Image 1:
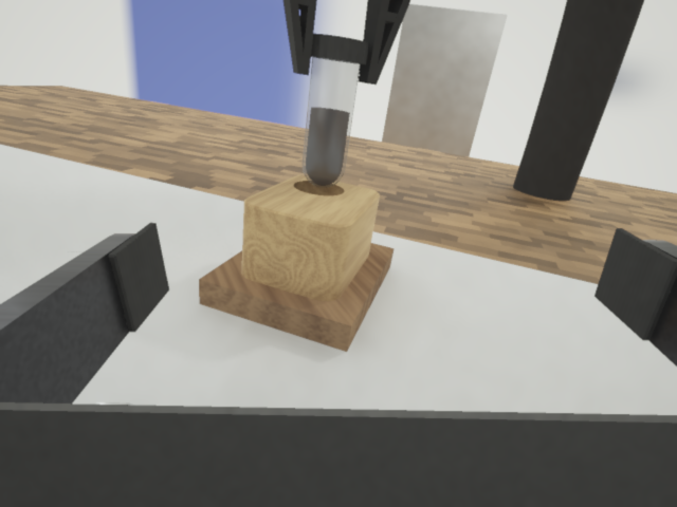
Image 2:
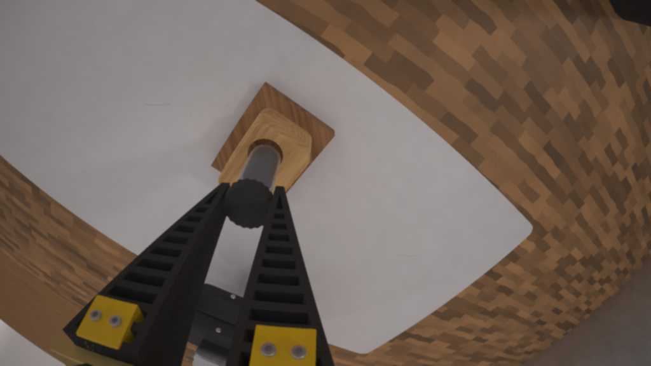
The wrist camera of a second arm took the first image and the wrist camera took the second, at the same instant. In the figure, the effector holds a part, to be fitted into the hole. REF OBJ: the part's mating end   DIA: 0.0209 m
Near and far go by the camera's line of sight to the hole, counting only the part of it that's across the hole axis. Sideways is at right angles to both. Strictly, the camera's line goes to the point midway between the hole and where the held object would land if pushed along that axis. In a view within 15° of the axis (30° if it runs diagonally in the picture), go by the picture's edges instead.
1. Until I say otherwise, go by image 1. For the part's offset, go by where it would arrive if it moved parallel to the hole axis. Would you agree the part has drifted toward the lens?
No
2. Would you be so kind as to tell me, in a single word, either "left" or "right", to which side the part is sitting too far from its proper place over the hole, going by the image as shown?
right
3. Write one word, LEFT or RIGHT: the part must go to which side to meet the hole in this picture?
LEFT
